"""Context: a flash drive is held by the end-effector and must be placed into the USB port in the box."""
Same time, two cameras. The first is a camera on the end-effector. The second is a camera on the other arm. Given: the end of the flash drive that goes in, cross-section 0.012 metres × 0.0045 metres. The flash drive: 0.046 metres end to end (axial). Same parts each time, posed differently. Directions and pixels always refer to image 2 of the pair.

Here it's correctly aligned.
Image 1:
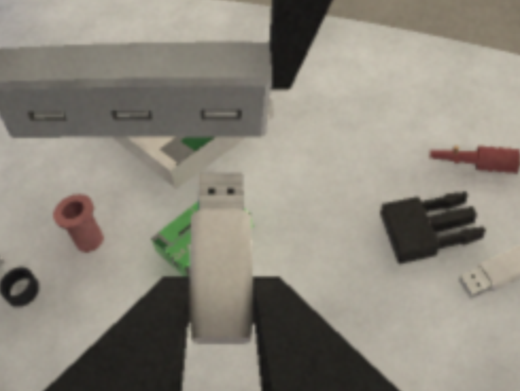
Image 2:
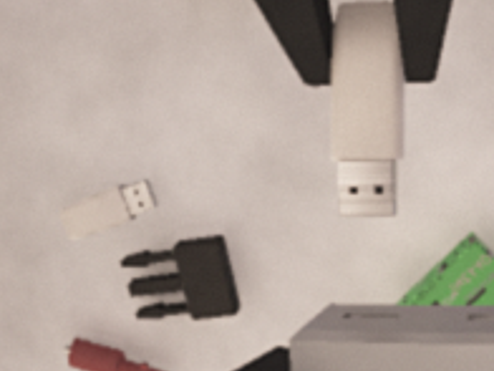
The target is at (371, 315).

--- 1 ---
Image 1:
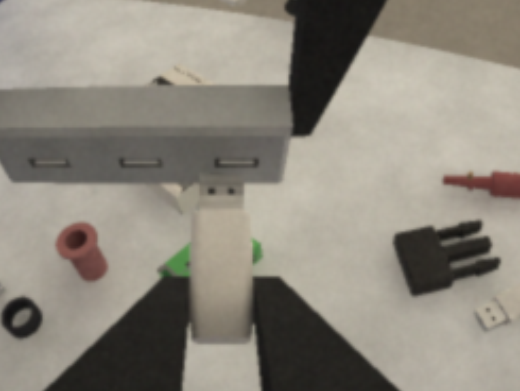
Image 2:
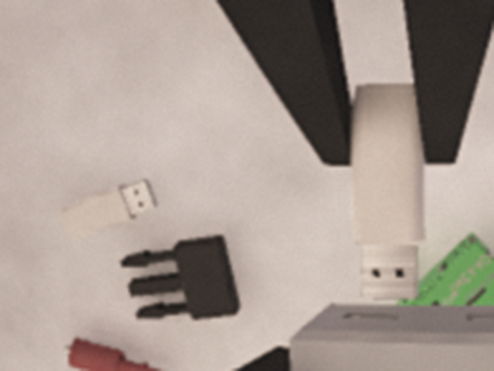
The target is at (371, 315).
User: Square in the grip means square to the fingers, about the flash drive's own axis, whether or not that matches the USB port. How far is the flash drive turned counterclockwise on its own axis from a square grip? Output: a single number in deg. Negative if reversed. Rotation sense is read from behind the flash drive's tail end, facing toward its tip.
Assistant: -2
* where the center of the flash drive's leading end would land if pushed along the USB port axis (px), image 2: (391, 315)

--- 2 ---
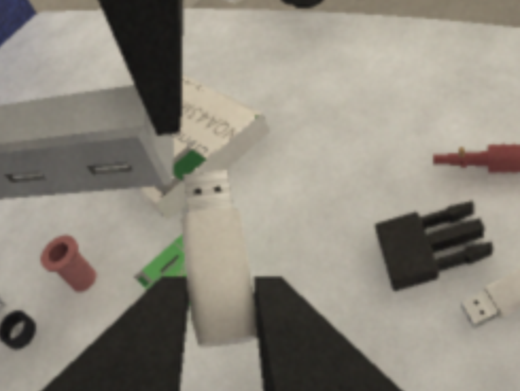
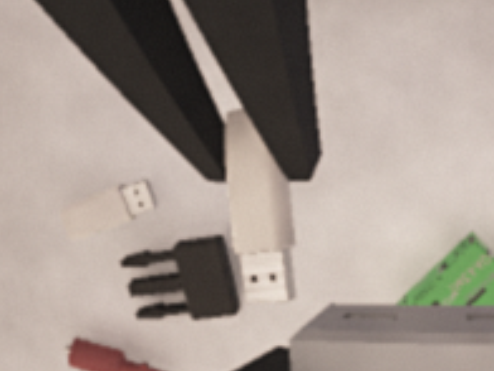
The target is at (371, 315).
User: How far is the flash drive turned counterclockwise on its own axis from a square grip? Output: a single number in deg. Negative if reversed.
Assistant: 0
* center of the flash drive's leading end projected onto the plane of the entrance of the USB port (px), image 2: (271, 306)

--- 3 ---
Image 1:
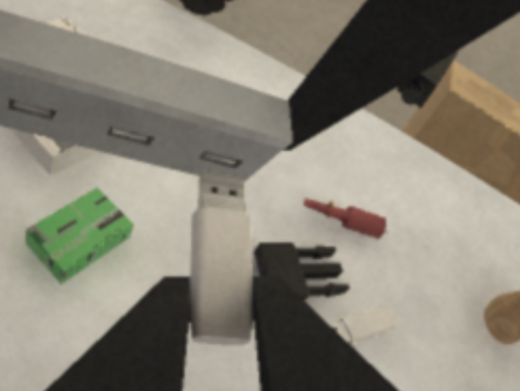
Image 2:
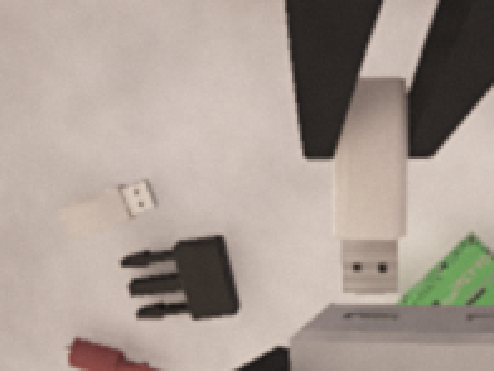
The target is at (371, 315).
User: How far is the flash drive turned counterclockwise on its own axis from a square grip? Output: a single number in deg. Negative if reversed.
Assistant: -18
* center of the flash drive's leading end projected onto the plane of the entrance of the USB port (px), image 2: (371, 315)

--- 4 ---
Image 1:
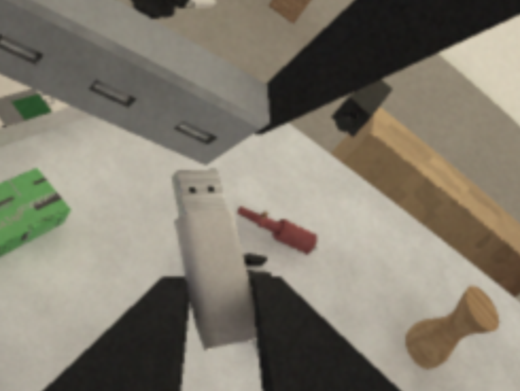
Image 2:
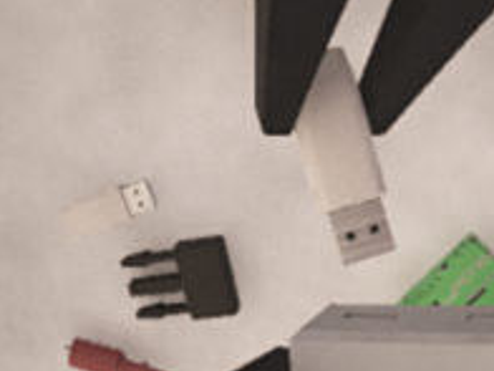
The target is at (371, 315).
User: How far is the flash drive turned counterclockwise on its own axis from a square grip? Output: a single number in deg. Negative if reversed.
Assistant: -25
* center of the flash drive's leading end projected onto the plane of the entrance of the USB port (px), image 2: (371, 315)
